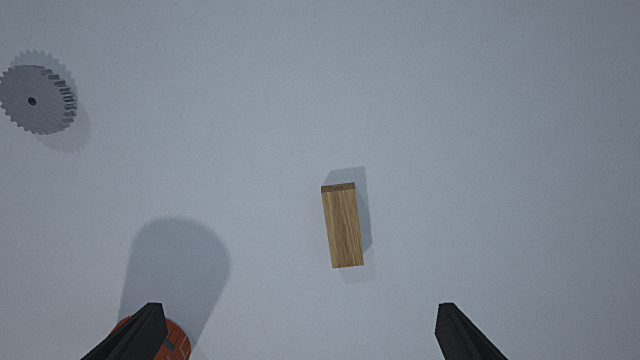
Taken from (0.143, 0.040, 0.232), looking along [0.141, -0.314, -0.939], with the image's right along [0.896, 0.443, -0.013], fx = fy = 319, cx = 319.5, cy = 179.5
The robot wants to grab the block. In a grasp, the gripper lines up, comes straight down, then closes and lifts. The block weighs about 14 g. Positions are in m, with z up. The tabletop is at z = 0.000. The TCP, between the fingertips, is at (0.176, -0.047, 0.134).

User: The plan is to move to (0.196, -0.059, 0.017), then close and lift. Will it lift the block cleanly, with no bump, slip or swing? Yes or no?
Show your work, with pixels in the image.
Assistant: Open fingertips: (258, 221) and (398, 220)
Their height above the table: 0.017 m
Way in: clear.
Between the pads: nothing. They close 0.003 m short of it.
Answer: No
